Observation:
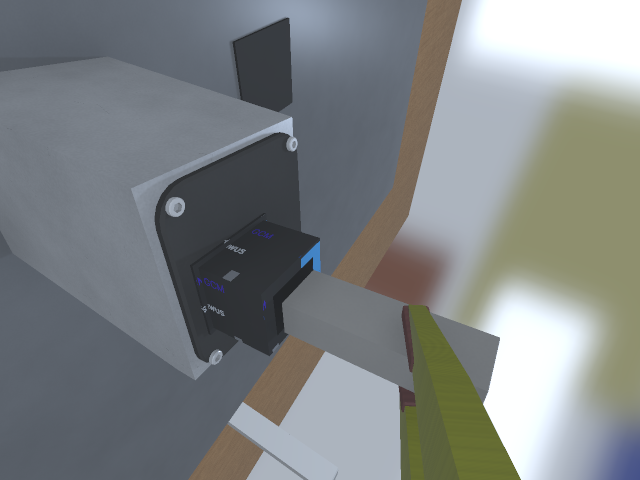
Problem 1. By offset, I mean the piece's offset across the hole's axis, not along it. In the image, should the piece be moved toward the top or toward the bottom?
Top
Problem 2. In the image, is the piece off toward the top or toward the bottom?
Bottom
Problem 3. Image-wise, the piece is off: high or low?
Low
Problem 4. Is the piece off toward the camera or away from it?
away
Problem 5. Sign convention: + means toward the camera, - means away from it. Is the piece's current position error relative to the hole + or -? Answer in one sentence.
The error is -.
